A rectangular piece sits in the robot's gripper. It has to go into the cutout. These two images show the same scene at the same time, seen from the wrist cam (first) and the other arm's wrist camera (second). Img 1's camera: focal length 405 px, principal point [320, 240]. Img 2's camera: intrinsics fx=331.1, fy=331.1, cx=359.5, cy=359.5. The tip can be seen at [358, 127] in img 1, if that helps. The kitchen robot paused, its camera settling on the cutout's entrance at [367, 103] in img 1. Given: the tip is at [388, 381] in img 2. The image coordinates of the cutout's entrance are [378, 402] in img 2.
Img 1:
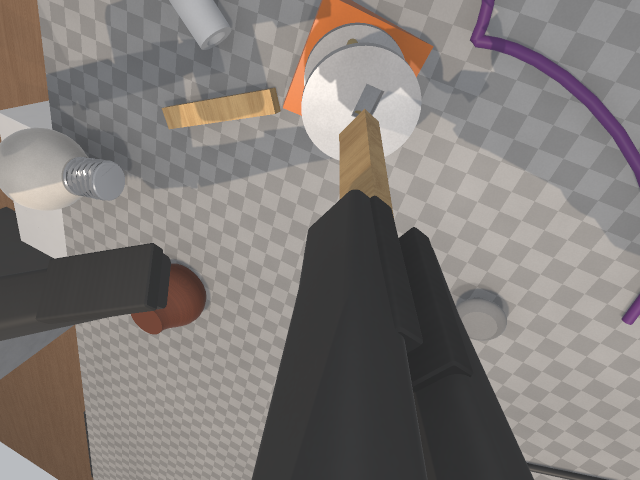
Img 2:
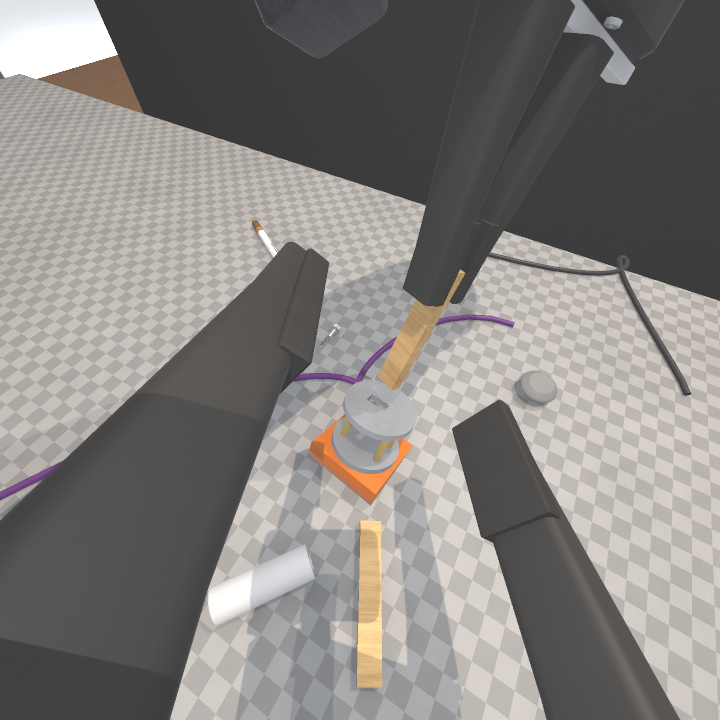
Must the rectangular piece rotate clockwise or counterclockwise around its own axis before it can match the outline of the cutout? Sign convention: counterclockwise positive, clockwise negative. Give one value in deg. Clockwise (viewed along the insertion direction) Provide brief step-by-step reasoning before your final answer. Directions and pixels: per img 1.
Across its tip, its midline runs from [346, 139] to [371, 115]
Matched to the cutout, that would run from [350, 142] to [367, 112]
So it's rolled about 18° clockwise
So: +18
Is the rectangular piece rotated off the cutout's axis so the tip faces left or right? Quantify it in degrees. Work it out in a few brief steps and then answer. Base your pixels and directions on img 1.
Tip at [358, 127]
30 mm back along its center line: [362, 176]
If it were straight, that would be at [366, 170]
The difference has a component of 5.1 px left
At about 3.44 px/mm, that's 5.1 / 3.44 = 1.5 mm
Its back end leans asin(1.5 / 30) = 3° that way, so its tip points right
So: Right, 3°
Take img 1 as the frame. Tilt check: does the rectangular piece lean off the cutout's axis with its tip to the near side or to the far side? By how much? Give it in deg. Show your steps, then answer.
If it were straight, the rectangular piece would be seen about 24° from end-on
It's seen about 28° from end-on
Its back end leans 28 - 24 = 4° to the far side, so its tip points to the near side
So: Near side, 4°
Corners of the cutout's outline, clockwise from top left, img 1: [366, 84], [384, 92], [368, 122], [351, 115]
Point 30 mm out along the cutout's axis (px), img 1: [376, 137]
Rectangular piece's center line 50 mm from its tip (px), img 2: [426, 311]
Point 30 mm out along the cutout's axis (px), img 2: [393, 365]
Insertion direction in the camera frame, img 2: [-0.26, 0.77, 0.58]
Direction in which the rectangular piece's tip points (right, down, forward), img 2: [-0.32, 0.73, 0.61]
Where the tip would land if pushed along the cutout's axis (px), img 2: [377, 407]
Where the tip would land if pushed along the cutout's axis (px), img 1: [354, 104]
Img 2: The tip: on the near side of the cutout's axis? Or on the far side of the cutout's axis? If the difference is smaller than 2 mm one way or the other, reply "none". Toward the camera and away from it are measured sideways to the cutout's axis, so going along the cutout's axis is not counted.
Near side
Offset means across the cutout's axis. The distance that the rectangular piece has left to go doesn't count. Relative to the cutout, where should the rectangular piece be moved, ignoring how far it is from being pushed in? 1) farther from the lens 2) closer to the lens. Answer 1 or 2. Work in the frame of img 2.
1
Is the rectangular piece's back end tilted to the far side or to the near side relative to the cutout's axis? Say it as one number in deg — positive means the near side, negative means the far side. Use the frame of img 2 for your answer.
+1
